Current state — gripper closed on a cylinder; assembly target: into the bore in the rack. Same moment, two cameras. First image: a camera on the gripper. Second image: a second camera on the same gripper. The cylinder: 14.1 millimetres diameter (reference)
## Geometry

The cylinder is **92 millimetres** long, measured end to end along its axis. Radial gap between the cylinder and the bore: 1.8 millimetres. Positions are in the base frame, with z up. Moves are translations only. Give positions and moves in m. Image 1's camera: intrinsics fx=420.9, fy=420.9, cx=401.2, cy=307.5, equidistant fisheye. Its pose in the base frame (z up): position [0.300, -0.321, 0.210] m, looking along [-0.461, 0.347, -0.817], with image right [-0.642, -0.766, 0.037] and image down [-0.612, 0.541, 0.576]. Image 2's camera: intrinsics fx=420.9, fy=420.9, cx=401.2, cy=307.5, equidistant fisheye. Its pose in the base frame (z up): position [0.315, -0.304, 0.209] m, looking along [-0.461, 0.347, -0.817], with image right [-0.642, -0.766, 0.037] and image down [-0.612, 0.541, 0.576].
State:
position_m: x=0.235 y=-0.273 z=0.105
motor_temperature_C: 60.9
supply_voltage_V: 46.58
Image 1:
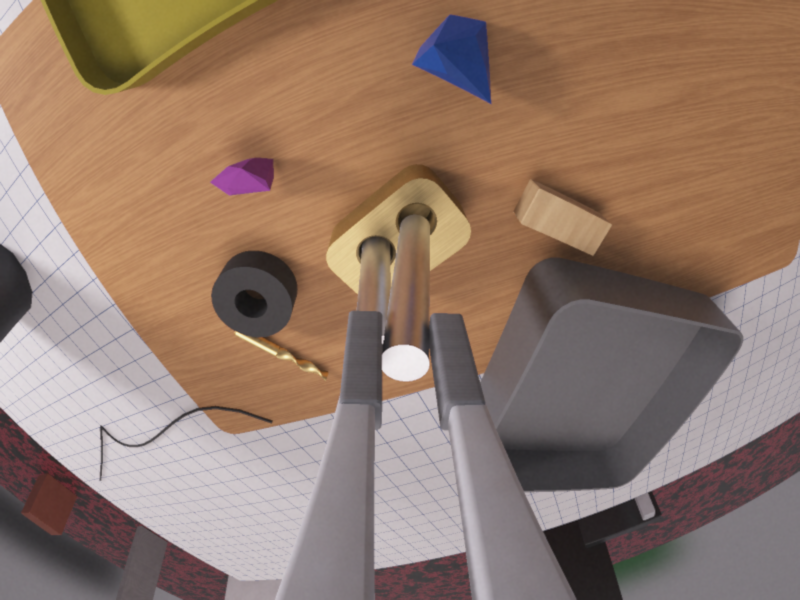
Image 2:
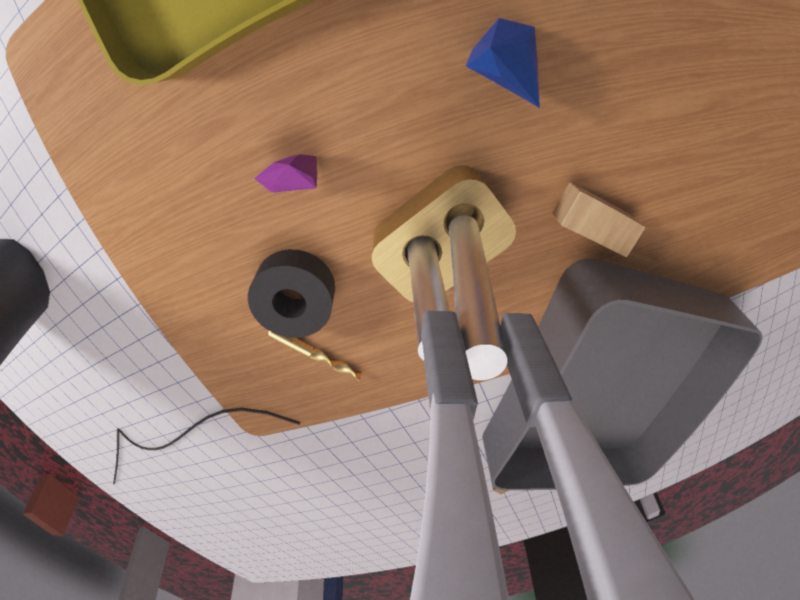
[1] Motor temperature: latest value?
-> 60.9 C

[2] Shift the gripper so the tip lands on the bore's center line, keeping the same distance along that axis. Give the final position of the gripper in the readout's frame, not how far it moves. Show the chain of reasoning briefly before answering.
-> Now at x=0.235 y=-0.273 z=0.105
Move by x=0.000 y=-0.001 z=0.000
x: 0.235 + 0.000 = 0.235
y: -0.273 - 0.001 = -0.274
z: 0.105 + 0.000 = 0.105
=> x=0.235 y=-0.274 z=0.105
